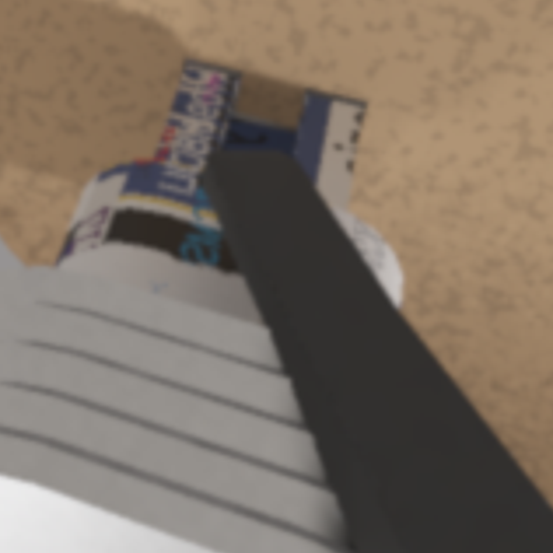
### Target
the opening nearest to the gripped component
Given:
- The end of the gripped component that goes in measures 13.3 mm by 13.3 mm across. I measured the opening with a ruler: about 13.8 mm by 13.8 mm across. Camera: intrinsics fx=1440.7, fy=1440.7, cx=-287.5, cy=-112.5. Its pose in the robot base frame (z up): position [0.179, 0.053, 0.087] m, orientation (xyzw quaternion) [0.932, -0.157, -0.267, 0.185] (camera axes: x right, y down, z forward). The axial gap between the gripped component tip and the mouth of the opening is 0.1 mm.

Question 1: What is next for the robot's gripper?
It's lined up and straight, so push it straight in.

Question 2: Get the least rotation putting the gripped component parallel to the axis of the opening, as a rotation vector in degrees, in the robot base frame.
[0, 0, 0]

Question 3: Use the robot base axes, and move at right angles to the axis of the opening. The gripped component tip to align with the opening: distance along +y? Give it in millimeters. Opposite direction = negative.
0.0

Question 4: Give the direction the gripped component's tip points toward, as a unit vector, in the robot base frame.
[0.00, 0.00, -1.00]

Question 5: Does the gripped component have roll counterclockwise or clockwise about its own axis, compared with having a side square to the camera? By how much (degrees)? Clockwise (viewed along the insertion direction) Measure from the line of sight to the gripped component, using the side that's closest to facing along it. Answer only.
counterclockwise, 1.3°
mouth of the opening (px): (259, 148)
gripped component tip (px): (258, 149)
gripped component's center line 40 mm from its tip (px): (163, 536)
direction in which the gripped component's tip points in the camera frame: [0.44, -0.43, 0.79]
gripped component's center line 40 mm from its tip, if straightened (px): (163, 536)
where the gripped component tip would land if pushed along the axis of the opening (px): (259, 148)
